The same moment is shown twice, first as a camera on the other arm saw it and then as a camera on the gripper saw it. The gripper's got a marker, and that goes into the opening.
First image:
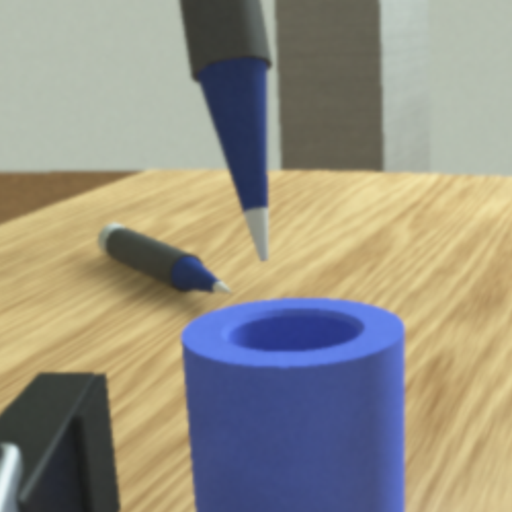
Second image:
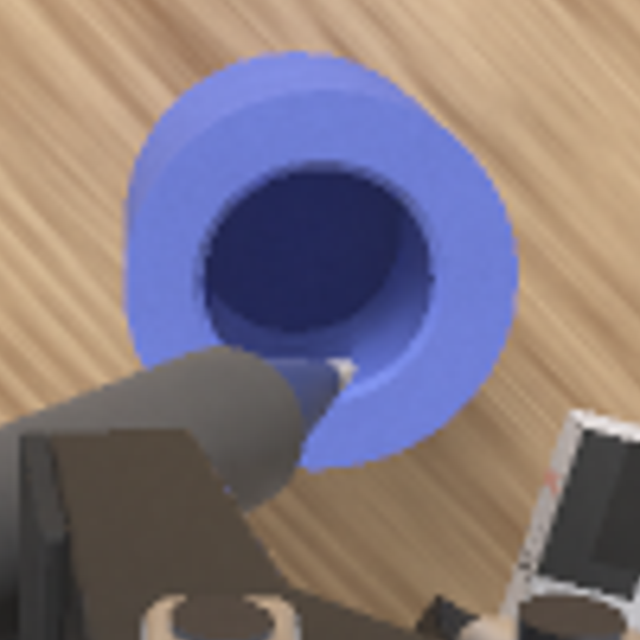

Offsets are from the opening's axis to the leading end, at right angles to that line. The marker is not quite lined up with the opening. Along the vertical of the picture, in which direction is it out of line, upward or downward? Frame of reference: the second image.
Downward
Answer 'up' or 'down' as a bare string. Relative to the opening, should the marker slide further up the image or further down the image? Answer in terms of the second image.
up
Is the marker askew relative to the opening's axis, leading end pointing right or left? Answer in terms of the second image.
Right
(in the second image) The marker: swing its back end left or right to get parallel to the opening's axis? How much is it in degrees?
Right, 23 degrees
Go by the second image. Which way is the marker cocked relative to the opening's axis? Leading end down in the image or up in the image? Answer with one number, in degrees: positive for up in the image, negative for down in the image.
-2
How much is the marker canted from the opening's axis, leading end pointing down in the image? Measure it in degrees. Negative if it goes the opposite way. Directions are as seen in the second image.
2
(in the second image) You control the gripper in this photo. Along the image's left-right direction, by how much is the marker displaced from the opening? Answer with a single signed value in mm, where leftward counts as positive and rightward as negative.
-2.0 mm
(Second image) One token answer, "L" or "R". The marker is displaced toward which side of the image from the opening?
R
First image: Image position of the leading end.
(263, 260)
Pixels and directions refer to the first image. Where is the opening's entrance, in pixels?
(292, 328)
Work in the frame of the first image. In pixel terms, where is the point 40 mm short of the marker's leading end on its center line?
(222, 14)
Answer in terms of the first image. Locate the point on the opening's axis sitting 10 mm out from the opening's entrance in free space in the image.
(290, 266)
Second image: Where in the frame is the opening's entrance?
(318, 283)
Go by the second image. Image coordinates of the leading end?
(348, 369)
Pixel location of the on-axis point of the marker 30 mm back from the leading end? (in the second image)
(223, 428)
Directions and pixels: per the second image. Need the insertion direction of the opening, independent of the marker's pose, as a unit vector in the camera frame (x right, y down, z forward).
[0.15, -0.23, 0.96]
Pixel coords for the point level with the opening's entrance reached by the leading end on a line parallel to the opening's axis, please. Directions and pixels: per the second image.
(336, 340)
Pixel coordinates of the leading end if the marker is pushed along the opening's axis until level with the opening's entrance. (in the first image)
(267, 337)
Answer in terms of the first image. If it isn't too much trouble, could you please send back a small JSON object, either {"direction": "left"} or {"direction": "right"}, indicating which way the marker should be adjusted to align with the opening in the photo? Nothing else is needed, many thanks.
{"direction": "right"}
